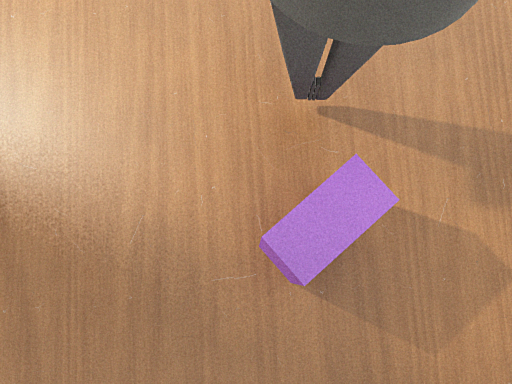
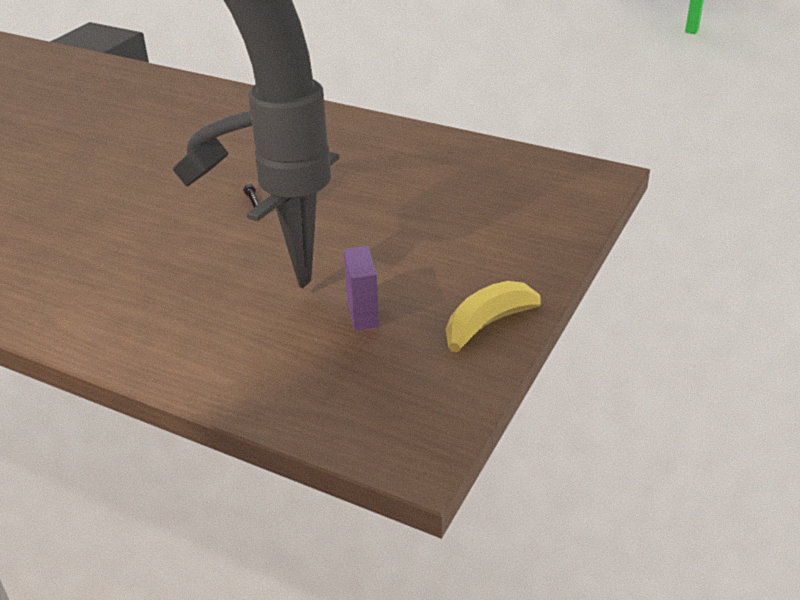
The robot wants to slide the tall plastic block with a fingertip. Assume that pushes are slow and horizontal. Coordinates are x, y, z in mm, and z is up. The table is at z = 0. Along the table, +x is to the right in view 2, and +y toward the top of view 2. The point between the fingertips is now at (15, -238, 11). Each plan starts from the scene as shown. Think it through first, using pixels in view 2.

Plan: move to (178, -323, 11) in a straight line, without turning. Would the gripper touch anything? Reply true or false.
Path of the gripper's tip: (305, 284) to (475, 336)
Height above the table: 11 mm to 11 mm
After 37 mm, a finger hits the tall plastic block at (343, 249).
Answer: true

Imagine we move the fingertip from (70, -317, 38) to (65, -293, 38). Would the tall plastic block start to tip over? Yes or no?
Center of mass: (361, 288)
Path: (356, 311) to (352, 295)
The push is 38 mm up, and the edge of the base is 25 mm past the center of mass.
Tipping takes table friction over about 0.7, and most tables have less.
Answer: No
